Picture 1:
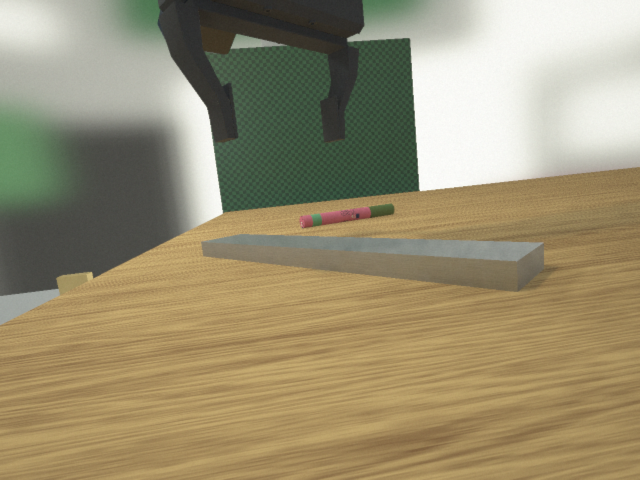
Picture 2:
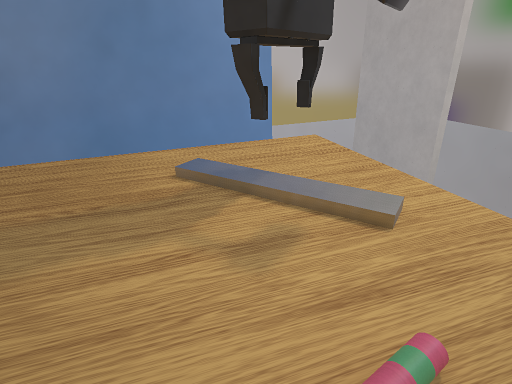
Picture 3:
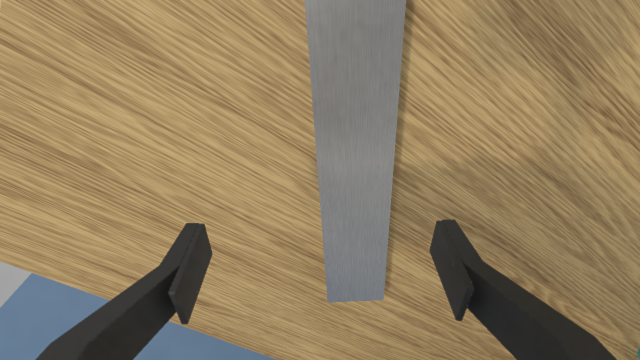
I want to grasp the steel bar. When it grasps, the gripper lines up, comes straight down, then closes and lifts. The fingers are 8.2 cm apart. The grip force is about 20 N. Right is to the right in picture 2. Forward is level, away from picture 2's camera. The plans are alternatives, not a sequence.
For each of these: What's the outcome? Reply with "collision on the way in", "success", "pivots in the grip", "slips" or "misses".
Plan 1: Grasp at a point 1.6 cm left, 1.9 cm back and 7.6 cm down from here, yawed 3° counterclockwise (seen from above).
success
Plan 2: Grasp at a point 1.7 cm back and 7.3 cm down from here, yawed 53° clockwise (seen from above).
collision on the way in
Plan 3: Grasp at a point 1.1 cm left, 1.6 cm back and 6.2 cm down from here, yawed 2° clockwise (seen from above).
misses
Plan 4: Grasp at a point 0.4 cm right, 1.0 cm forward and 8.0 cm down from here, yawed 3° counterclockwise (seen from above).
collision on the way in
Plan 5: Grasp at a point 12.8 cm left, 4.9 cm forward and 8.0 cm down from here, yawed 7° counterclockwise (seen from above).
pivots in the grip
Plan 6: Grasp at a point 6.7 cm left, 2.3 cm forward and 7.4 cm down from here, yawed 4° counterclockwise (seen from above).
pivots in the grip
